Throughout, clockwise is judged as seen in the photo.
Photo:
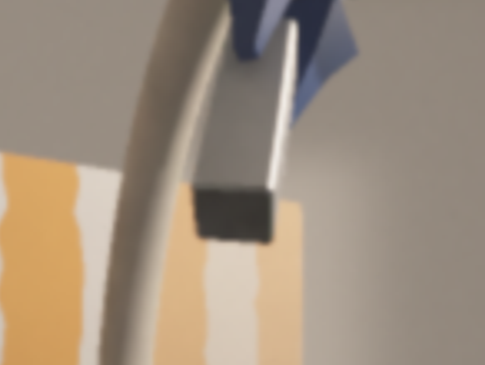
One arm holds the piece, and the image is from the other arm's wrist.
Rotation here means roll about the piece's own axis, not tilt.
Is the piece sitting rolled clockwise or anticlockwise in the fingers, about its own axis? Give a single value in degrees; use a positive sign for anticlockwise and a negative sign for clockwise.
-17
